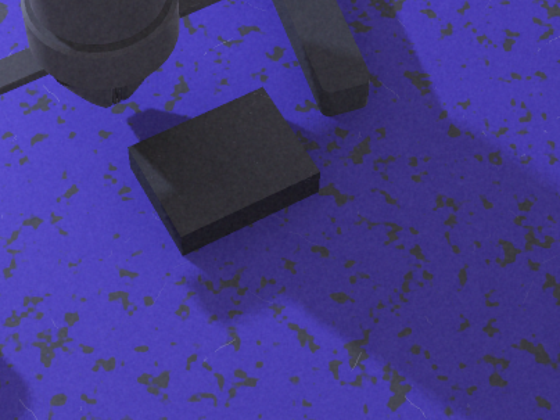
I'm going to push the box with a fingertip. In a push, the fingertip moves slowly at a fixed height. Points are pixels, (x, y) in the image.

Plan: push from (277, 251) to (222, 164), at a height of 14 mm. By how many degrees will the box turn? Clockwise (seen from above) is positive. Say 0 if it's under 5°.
0
